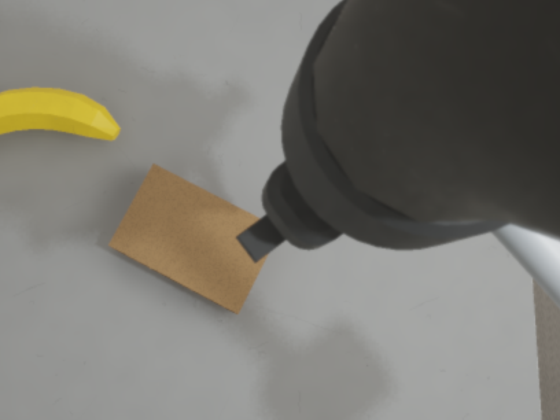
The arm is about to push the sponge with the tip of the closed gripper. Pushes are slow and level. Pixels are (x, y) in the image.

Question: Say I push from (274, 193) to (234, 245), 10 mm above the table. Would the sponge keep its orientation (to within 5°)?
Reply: No.

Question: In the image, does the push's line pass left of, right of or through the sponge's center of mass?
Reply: Right of it

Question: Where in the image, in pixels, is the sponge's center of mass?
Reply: (194, 239)
